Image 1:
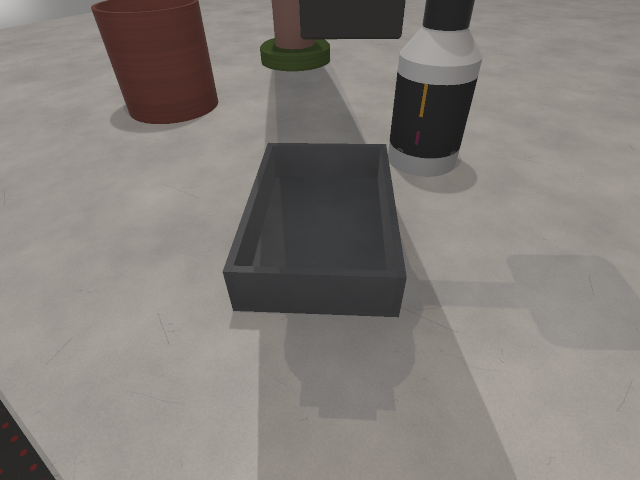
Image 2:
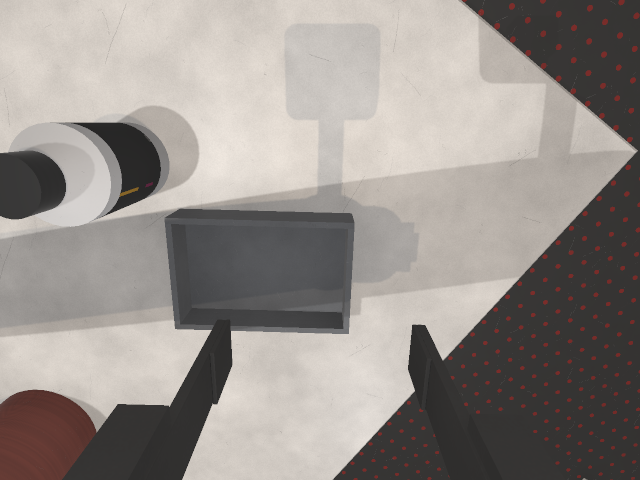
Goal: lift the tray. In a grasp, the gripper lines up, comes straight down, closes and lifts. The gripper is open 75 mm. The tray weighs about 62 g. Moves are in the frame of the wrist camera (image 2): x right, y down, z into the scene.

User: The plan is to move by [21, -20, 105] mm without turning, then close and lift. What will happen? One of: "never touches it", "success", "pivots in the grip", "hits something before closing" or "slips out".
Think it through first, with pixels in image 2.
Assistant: Open fingertips: [297, 274] and [405, 276]
Their height above the table: 20 mm
Way in: clear.
The fingers overlap it by 8 mm from their tips.
Width at the pads: 3 mm
Once gripped, the pads press on it head-on.
Weight: about 62 g
Center of mass: [264, 268], 60 mm horizontally from the middle of where it's gripped
The pads can hold that.
Answer: success

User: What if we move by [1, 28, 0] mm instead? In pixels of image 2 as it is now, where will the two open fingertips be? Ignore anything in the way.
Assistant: [232, 407] and [411, 412]

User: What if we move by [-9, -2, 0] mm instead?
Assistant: [211, 336] and [389, 341]

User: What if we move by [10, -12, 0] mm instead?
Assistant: [254, 313] and [432, 317]

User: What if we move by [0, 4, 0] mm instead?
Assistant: [231, 352] and [409, 356]
